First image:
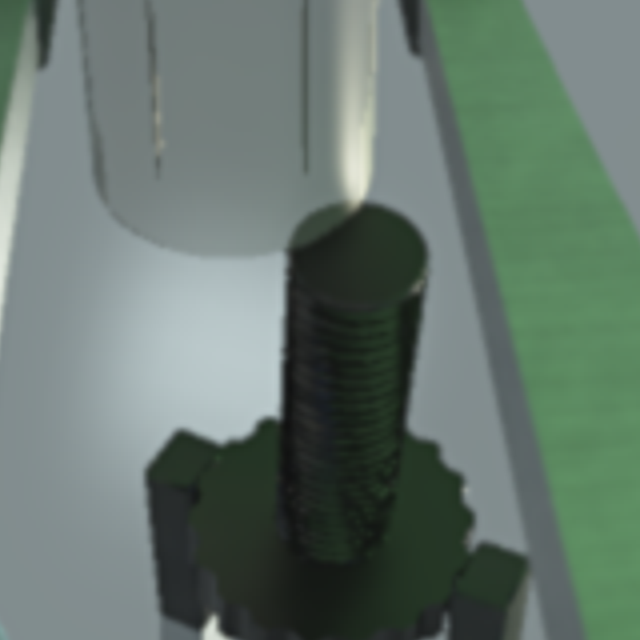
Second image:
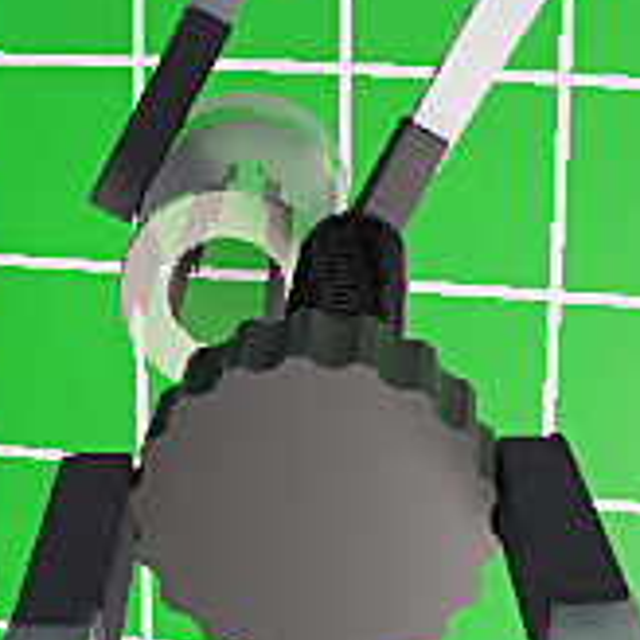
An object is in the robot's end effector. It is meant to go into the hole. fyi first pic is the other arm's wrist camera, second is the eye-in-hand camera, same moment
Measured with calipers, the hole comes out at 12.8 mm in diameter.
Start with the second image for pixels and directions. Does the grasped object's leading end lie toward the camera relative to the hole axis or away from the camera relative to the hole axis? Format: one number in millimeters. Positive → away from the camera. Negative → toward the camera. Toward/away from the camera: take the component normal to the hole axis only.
-5.1
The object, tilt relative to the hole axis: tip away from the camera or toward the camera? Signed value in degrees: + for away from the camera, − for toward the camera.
-5
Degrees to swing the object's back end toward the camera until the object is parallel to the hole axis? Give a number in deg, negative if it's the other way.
5
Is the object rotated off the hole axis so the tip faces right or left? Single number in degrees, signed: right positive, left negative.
4
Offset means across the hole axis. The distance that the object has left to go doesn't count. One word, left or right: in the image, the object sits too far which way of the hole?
right
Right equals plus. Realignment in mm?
-13.2 mm
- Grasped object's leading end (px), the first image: [358, 251]
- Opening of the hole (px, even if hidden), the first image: [232, 164]
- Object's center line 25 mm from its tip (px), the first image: [343, 418]
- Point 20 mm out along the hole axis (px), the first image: [237, 322]
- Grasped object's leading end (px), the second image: [354, 261]
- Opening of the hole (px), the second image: [227, 294]
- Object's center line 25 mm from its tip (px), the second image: [337, 366]
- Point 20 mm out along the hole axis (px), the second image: [214, 362]
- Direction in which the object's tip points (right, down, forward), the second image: [0.05, -0.42, 0.91]
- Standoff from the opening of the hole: 1.1 mm
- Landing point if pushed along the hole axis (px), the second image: [354, 258]
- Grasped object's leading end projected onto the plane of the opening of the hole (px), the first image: [358, 241]
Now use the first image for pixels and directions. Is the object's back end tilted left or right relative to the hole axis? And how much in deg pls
2° left
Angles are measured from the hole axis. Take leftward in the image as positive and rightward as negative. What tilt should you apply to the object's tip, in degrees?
2°
